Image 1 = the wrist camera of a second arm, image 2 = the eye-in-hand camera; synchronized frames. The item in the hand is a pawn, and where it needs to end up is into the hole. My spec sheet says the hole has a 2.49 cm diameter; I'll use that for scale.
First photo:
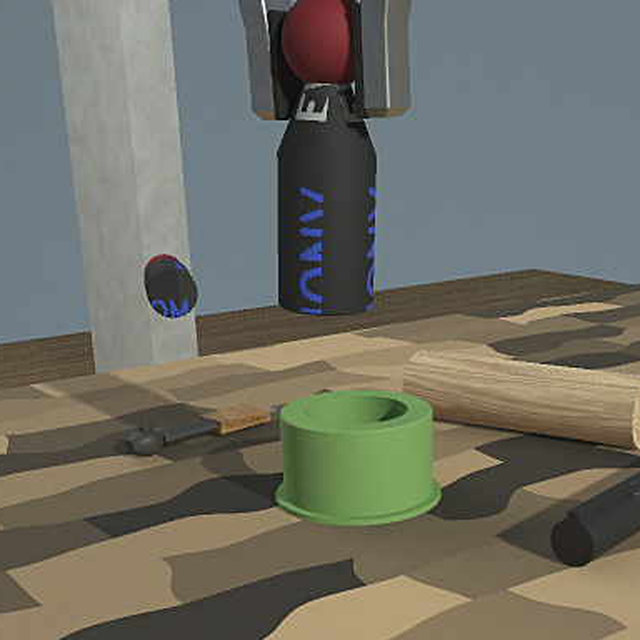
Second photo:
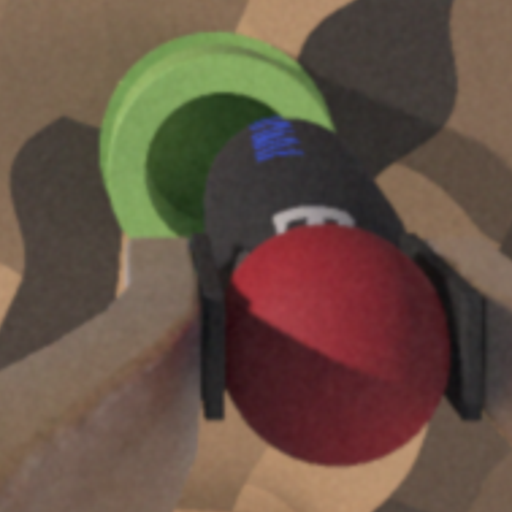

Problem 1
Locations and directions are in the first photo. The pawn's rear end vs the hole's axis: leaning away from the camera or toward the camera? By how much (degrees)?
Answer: Toward, 1 deg
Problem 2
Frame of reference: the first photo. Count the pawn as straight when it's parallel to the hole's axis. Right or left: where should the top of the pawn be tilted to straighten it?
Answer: left
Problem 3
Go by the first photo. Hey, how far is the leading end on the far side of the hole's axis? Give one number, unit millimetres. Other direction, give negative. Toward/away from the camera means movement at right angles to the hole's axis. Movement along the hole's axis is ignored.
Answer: 2.7
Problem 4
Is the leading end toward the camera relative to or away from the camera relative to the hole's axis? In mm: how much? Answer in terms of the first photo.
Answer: Away, 2.7 mm
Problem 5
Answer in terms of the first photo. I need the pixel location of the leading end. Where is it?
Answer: [325, 306]
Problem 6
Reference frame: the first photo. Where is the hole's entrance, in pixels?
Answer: [356, 409]
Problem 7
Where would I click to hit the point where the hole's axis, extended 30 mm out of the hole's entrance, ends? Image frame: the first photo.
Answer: [352, 282]
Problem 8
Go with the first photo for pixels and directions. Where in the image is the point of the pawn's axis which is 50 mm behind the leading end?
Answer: [327, 75]
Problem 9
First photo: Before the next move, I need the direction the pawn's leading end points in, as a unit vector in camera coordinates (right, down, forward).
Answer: [-0.04, 0.93, 0.37]
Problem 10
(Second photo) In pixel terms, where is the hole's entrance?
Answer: [224, 171]
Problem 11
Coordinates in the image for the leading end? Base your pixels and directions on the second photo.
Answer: [287, 198]
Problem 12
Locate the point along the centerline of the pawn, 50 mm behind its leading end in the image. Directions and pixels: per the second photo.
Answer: [322, 316]
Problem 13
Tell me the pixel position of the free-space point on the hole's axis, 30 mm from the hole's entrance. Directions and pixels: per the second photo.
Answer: [239, 215]
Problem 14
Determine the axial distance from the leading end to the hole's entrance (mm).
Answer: 24.3 mm
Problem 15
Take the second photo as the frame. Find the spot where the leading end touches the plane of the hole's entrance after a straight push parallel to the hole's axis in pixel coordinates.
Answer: [268, 165]
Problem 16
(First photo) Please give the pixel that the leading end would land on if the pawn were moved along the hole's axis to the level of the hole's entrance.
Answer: [329, 407]
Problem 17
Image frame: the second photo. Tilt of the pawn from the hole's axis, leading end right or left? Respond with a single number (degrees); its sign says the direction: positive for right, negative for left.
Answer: 3
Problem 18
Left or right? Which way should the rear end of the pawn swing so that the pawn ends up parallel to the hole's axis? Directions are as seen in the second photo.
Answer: Right
